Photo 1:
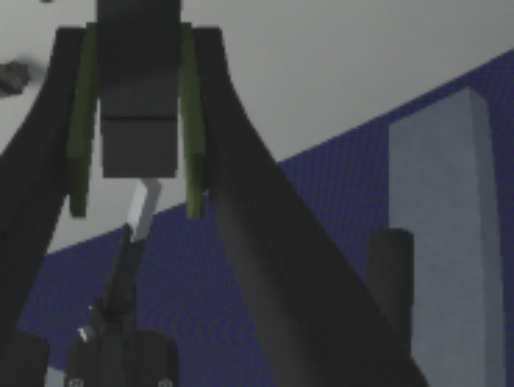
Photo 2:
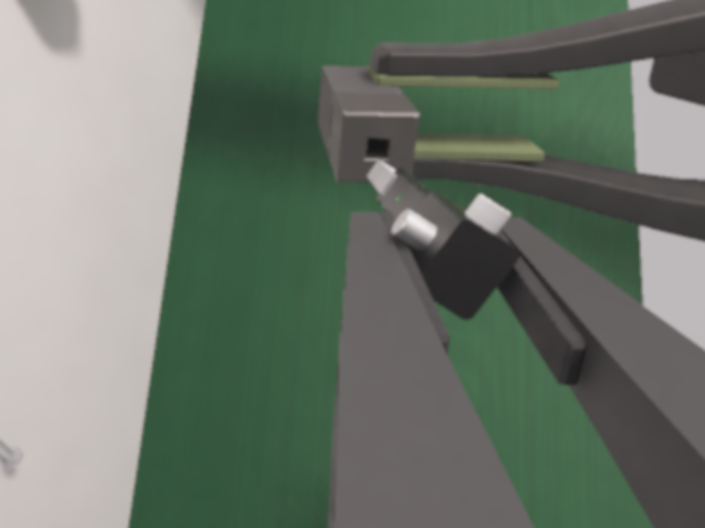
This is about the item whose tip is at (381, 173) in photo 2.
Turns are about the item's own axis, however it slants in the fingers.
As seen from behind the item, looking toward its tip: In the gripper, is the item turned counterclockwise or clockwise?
clockwise
